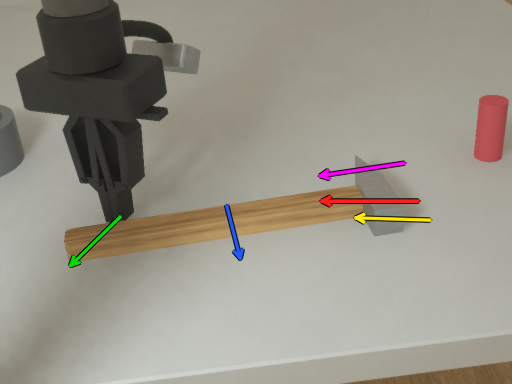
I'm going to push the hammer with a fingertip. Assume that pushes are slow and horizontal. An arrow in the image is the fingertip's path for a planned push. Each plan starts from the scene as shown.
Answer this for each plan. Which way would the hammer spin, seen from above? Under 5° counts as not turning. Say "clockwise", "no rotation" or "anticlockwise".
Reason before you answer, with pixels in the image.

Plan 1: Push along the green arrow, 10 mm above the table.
Center of mass: (351, 201)
Path: (120, 216) to (70, 265)
Looking along the push, its line passes 190 mm right of the center of mass.
Pushing on the right turns it counterclockwise.
Answer: anticlockwise

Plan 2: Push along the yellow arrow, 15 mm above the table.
Center of mass: (351, 201)
Path: (429, 220) to (356, 217)
Looking along the push, its line passes 30 mm left of the center of mass.
Pushing on the left turns it clockwise.
Answer: clockwise
